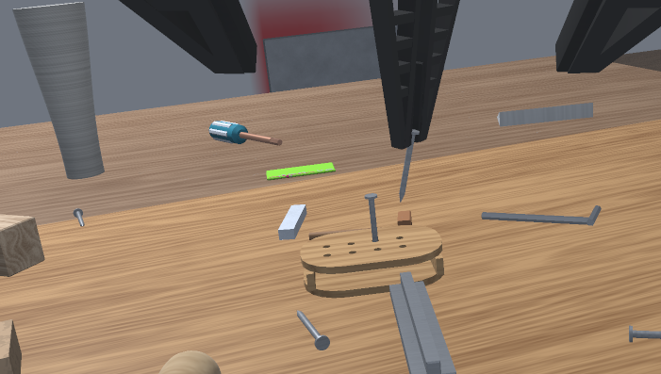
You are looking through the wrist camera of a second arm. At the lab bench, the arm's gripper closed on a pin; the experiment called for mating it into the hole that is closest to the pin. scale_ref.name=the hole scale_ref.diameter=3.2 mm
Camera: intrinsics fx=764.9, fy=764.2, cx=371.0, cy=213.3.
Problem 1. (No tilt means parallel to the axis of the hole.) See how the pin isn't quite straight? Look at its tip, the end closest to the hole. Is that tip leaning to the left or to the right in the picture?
Left
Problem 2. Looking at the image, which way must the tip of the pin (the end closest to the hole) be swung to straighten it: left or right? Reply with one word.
right
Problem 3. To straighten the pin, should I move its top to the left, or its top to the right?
Top to the left
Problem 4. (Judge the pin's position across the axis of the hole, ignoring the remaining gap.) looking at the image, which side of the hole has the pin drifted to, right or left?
right
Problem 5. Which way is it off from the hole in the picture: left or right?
Right
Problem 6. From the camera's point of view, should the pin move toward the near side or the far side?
Toward the far side.
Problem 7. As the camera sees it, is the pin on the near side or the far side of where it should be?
the near side
